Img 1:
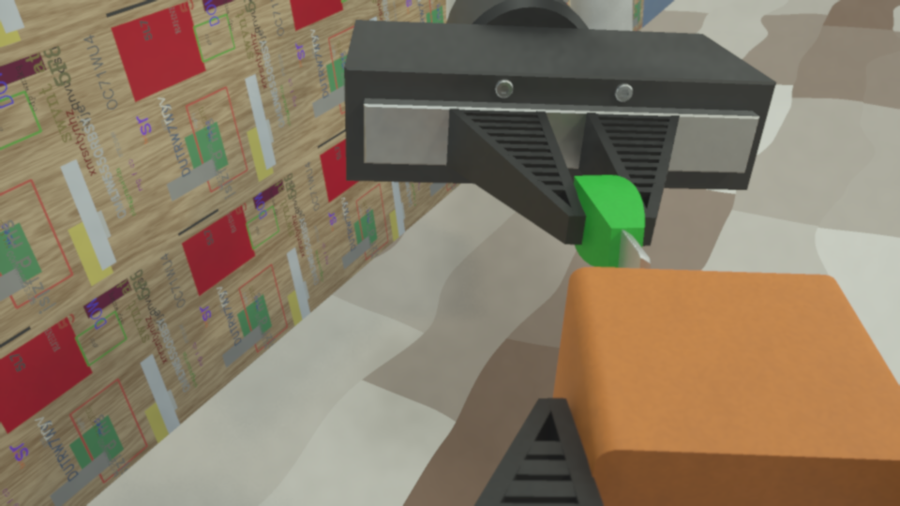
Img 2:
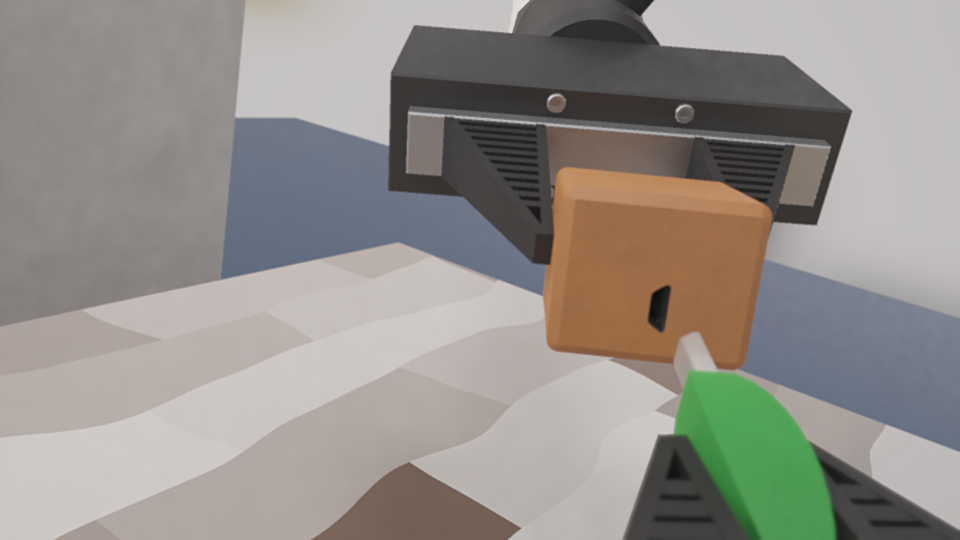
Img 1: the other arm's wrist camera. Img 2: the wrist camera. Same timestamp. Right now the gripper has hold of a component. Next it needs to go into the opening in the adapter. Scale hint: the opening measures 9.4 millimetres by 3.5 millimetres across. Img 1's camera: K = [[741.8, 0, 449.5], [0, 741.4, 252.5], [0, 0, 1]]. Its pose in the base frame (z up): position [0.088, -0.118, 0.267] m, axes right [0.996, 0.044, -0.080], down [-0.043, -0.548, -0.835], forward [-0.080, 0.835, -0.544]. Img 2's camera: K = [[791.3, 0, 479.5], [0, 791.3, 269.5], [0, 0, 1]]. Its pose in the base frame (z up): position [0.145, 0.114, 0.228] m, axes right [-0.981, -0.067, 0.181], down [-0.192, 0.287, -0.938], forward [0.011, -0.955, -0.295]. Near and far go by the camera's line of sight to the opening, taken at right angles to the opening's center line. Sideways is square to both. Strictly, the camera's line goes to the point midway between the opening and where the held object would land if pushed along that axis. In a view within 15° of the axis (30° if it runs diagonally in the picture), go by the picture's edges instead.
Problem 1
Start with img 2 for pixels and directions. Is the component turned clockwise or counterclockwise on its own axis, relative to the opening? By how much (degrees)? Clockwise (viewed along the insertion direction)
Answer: clockwise, 1°
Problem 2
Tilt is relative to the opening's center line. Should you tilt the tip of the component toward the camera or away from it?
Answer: away
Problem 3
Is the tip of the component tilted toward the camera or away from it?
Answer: toward
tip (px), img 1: (644, 274)
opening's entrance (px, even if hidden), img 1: (669, 364)
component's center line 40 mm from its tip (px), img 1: (593, 203)
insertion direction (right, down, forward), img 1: [-0.04, 0.60, -0.80]
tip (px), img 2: (683, 349)
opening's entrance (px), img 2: (658, 308)
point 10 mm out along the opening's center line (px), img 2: (668, 324)
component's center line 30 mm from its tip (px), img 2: (742, 483)
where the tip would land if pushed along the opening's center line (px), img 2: (658, 308)
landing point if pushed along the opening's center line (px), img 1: (669, 364)
